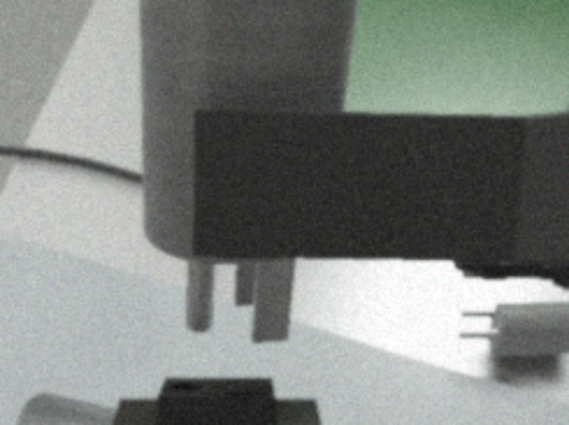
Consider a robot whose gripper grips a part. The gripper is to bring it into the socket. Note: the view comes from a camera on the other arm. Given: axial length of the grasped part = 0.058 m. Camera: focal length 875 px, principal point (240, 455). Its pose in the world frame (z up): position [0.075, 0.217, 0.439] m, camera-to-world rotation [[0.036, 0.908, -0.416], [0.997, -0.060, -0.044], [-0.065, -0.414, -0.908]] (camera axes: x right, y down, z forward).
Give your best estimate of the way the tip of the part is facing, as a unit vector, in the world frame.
[0.44, -0.13, -0.89]
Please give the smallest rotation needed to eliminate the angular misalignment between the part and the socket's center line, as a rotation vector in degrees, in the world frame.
[1, -23, 4]
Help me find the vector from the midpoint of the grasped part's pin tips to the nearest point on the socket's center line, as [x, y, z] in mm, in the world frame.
[0.3, -2.5, 0.6]
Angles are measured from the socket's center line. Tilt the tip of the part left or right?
Right
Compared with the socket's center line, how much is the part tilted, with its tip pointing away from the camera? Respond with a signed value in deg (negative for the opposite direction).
+23
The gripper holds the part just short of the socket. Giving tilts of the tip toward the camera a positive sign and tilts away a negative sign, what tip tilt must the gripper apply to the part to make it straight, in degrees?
+23°
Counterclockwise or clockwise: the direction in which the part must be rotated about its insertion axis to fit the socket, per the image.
clockwise
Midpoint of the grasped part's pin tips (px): (231, 324)
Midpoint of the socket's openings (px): (217, 386)
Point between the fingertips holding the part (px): (199, 194)
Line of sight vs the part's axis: 59°
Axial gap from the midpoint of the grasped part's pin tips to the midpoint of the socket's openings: 11.0 mm
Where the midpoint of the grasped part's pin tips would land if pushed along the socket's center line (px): (232, 386)
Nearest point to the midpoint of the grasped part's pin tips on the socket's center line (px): (217, 325)
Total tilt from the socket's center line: 23°
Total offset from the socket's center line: 2.6 mm
